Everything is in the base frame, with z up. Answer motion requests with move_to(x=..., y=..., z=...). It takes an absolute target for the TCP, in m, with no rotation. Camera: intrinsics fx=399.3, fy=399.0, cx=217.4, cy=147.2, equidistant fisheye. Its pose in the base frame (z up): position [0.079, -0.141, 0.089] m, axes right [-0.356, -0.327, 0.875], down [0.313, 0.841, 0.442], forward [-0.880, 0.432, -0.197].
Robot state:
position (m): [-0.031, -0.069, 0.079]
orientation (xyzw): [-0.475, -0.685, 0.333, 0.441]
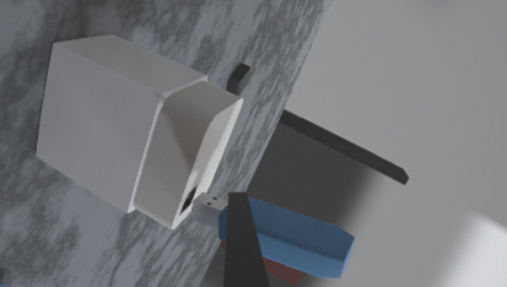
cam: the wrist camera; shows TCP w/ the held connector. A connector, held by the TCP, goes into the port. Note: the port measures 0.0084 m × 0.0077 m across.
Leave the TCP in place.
move_to(x=-0.031, y=-0.069, z=0.079)
